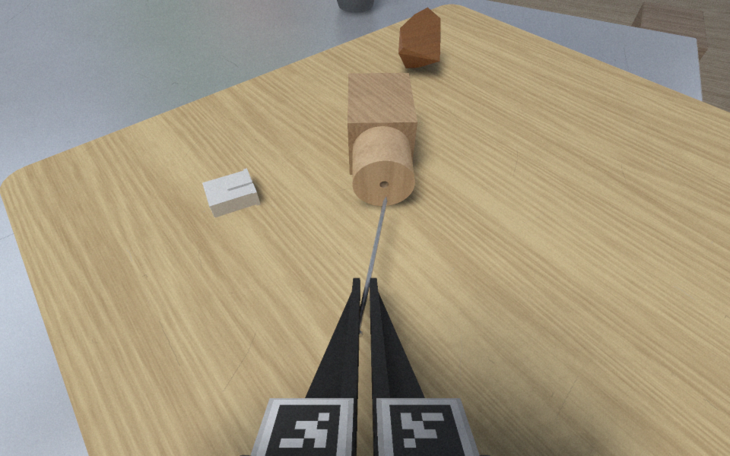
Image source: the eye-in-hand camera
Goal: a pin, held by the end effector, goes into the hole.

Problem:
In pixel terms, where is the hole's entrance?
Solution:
(384, 184)
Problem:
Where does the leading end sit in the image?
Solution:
(386, 196)
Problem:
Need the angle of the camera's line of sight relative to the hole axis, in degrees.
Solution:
44 deg
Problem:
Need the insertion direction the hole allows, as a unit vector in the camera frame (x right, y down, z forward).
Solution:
[-0.02, -0.78, 0.63]
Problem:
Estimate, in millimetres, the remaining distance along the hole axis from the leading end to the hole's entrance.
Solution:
8.3 mm
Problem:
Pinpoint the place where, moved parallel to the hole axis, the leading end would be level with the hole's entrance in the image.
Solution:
(385, 184)
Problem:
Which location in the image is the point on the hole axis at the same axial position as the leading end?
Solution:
(385, 197)
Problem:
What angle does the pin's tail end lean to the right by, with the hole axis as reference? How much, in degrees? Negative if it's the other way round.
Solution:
-12
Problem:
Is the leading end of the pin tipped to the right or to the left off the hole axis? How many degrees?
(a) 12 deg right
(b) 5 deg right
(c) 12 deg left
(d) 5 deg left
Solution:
a
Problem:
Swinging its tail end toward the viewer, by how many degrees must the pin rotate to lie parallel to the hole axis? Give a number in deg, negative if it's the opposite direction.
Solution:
-1
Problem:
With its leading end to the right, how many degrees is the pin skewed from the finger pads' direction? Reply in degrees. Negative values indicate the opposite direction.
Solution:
+11
